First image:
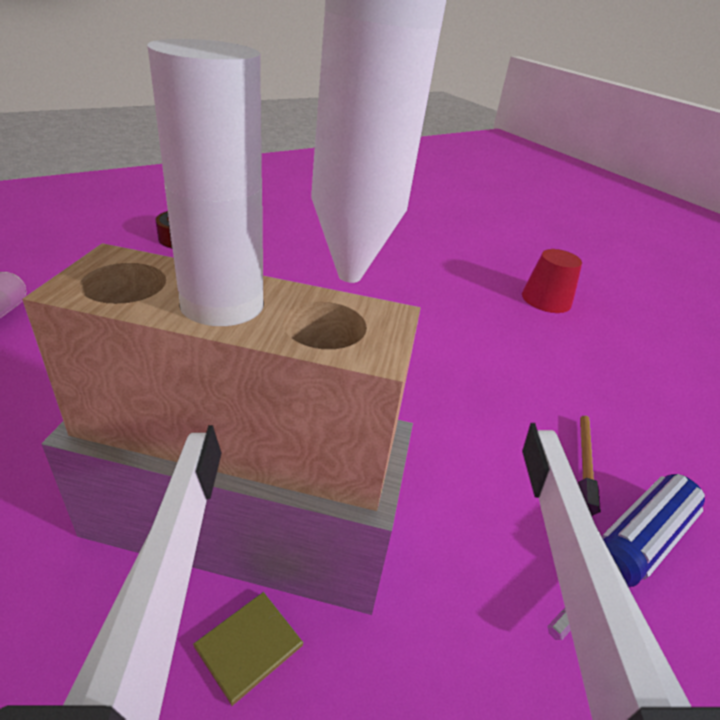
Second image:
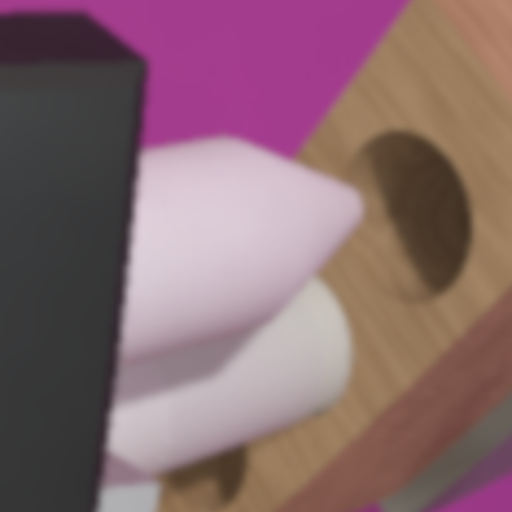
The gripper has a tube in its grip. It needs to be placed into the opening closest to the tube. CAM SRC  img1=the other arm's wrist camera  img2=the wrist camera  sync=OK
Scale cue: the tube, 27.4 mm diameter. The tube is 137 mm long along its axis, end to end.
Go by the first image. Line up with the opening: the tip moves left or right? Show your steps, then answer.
Tip at [349, 276], opening at [325, 324]
Gap along the axis ≈ 18.6 mm
Pushed straight in, it lands at [344, 326]
Its miss has a component of 19.5 px right
Scale that way ≈ 3.0 px/mm
Offset = 19.5 / 3.0 = 6.5 mm
So: left
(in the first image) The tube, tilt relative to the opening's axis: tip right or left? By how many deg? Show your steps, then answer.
Tip at [349, 276]
50 mm back along its center line: [371, 104]
If it were straight, that would be at [367, 103]
The difference has a component of 4.7 px right
At about 3.93 px/mm, that's 4.7 / 3.93 = 1.2 mm
Its rear end leans asin(1.2 / 50) = 1° that way, so its tip points left
So: left, 1 deg
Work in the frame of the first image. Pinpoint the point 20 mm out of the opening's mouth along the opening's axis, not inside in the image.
[329, 270]
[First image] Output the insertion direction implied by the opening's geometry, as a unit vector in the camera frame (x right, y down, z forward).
[-0.10, 0.78, 0.61]
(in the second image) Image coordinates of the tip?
[345, 207]
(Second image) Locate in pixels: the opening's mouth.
[404, 217]
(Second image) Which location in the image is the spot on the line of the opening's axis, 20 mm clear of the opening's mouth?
[322, 241]
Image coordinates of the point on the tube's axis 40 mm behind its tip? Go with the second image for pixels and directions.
[148, 253]
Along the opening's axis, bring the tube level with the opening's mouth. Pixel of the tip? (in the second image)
[421, 186]
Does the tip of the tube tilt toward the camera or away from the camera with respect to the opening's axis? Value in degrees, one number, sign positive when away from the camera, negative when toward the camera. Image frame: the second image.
1
